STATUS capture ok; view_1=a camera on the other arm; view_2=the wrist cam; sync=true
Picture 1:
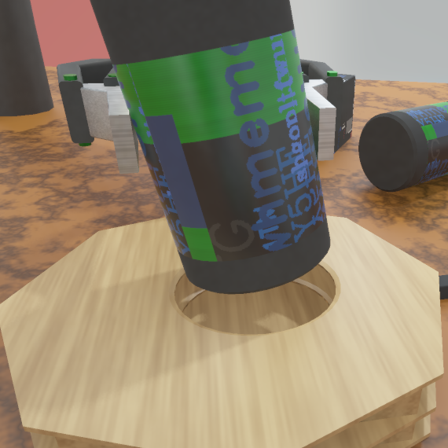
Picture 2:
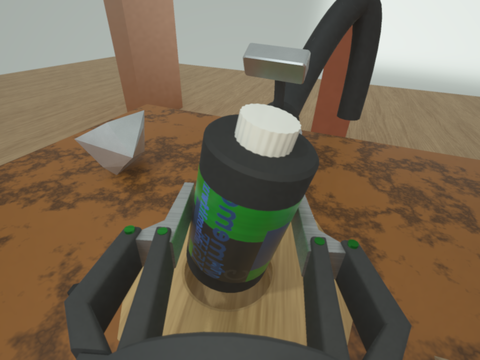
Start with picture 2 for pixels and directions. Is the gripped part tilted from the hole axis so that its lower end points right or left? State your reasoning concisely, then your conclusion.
Lower end at (227, 255)
50 mm back along its center line: (242, 206)
If it were straight, that would be at (227, 200)
The difference has a component of 14.9 px right
At about 1.66 px/mm, that's 14.9 / 1.66 = 9.0 mm
Its upper end leans asin(9.0 / 50) = 10° that way, so its lower end points left
Answer: left
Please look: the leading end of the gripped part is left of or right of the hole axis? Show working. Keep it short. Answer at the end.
Lower end at (227, 255), hole at (228, 266)
Gap along the axis ≈ 12.1 mm
Pushed straight in, it lands at (226, 265)
Its miss has a component of 2.1 px left
Scale that way ≈ 1.35 px/mm
Offset = 2.1 / 1.35 = 1.6 mm
Answer: left
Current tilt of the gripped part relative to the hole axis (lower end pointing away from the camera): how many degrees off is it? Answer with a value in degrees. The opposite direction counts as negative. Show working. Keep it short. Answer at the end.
Lower end at (227, 255)
50 mm back along its center line: (242, 206)
If it were straight, that would be at (227, 200)
The difference has a component of 4.8 px toward the camera
At about 1.05 px/mm, that's 4.8 / 1.05 = 4.6 mm
Its upper end leans asin(4.6 / 50) = 5° that way, so its lower end points away from the camera
Answer: +5
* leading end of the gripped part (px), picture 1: (259, 257)
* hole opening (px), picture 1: (256, 283)
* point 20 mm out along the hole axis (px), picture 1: (254, 239)
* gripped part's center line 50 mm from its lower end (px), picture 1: (226, 130)
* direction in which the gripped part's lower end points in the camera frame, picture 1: [0.16, 0.85, 0.50]
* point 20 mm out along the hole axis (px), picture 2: (229, 247)
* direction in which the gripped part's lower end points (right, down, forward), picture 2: [-0.22, 0.76, 0.61]
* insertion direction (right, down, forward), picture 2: [-0.04, 0.83, 0.55]
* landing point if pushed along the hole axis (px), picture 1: (260, 283)
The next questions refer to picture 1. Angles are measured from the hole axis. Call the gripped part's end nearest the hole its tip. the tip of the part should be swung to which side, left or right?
left
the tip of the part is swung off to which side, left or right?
right
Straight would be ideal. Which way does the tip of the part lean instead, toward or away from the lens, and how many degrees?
Toward the lens, 2°
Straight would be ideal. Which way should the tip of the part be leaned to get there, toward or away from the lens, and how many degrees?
Away from the lens, 2°
